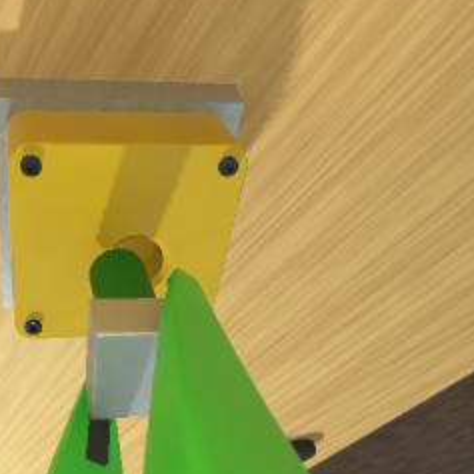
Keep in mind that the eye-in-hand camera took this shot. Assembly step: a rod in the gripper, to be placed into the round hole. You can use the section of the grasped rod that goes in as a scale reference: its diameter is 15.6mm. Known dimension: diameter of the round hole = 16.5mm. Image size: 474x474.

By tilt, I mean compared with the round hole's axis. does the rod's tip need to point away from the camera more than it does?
no
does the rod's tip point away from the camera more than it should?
yes
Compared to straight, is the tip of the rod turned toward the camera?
No
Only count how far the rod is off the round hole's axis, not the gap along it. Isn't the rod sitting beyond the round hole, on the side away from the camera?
No
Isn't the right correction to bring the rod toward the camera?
No
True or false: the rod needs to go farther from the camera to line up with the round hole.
True
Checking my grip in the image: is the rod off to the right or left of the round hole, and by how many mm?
Left, 5.7 mm
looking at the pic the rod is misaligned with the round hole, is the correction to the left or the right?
to the right
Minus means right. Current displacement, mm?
5.7 mm
